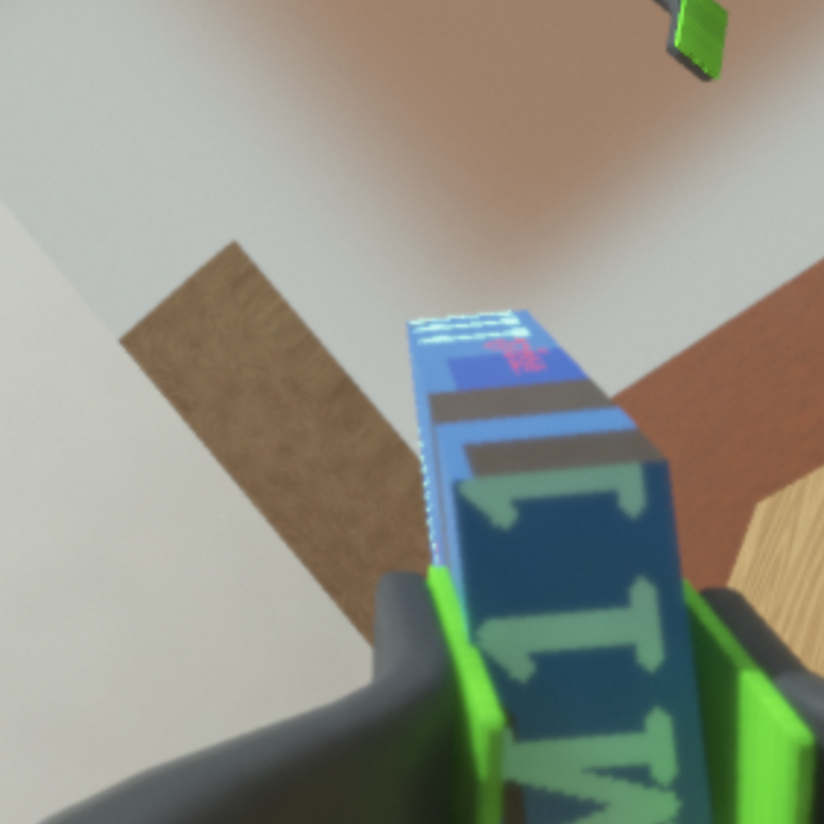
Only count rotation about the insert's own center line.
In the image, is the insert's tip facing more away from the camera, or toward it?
Away
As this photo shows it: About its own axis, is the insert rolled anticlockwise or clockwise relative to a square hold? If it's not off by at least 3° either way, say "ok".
Anticlockwise
